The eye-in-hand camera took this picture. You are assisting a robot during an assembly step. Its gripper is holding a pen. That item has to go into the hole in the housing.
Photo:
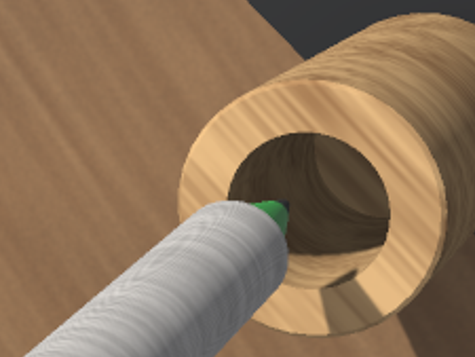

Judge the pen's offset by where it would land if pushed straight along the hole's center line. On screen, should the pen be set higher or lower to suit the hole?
lower
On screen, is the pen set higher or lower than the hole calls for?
higher
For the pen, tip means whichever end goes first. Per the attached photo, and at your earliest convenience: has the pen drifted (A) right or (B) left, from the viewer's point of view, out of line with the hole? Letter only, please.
B
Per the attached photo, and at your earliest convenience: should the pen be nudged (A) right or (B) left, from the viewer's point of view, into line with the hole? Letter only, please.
A
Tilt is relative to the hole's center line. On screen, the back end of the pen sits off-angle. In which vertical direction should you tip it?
Up
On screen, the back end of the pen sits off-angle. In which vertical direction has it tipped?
Down
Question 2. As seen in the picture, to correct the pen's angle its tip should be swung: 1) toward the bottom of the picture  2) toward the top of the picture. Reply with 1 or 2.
1
